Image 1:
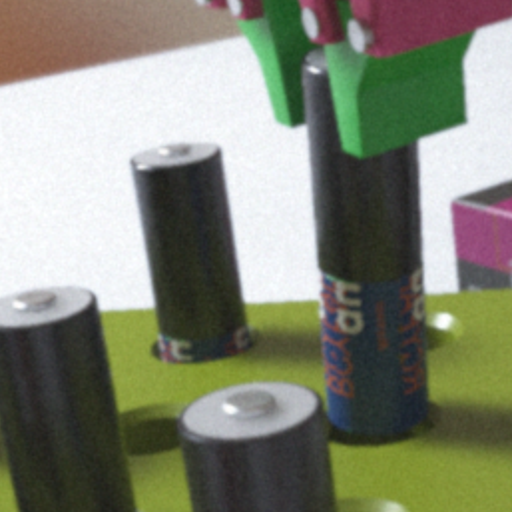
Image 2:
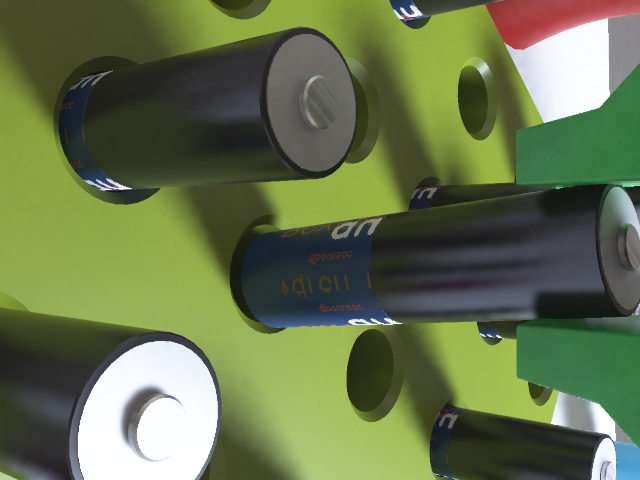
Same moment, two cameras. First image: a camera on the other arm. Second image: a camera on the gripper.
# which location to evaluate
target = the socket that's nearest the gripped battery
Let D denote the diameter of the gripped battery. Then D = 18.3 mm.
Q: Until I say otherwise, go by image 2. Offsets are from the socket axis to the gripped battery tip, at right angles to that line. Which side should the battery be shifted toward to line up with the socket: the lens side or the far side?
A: the far side
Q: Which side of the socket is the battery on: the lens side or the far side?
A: the lens side
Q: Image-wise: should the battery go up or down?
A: Up
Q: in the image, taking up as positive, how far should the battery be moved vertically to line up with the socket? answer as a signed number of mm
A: +1.1 mm
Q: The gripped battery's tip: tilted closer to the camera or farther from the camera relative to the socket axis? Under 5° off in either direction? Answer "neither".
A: neither
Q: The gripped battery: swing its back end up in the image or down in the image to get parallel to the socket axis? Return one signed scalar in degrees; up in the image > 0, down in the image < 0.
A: -6
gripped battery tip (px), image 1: (378, 411)
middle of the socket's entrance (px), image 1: (378, 419)
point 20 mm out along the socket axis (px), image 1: (366, 314)
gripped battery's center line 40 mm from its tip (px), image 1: (366, 202)
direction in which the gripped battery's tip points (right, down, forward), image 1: [0.03, 0.87, 0.50]
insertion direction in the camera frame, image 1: [0.09, 0.91, 0.41]
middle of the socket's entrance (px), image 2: (273, 273)
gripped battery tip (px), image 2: (274, 279)
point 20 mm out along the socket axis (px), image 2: (356, 278)
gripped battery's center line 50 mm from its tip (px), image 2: (519, 257)
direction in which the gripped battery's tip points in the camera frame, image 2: [-0.76, 0.10, 0.65]
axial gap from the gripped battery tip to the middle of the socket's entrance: 1.1 mm
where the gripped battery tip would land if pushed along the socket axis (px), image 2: (270, 279)
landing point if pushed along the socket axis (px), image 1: (379, 416)
